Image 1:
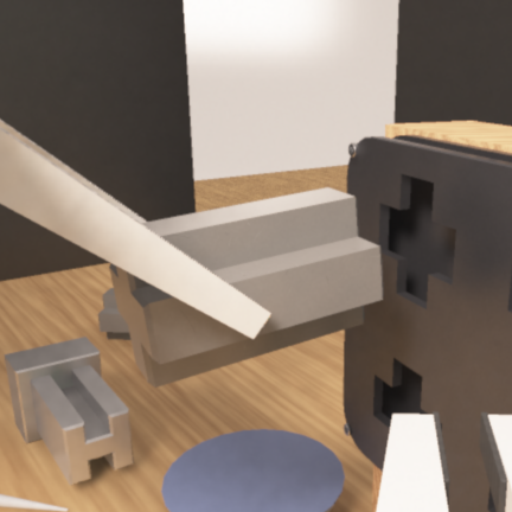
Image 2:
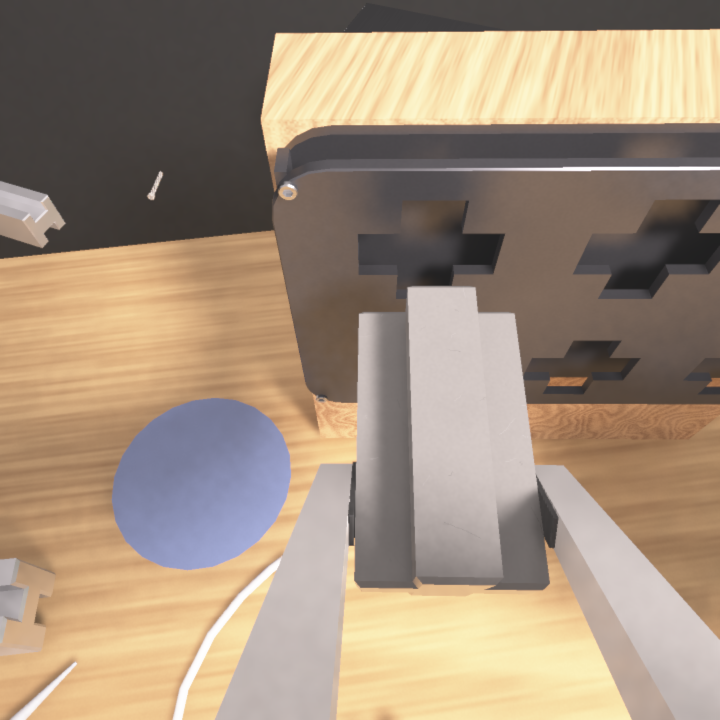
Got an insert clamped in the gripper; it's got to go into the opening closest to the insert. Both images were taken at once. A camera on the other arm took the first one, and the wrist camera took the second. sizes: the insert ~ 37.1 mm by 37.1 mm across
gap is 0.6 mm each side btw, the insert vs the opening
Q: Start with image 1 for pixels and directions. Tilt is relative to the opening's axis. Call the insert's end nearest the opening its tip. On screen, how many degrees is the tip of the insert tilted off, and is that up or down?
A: 5°, up
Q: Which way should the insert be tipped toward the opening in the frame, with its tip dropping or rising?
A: dropping
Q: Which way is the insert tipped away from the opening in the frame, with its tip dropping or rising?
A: rising
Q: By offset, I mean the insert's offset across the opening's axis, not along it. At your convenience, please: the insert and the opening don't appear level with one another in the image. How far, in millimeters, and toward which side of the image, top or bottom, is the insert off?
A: Toward the bottom, 1.1 mm
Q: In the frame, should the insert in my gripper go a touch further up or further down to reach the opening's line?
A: up
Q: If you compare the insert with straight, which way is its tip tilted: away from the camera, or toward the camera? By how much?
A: Toward the camera, 2 degrees
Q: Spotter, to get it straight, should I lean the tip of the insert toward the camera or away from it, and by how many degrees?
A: Away from the camera, 2°
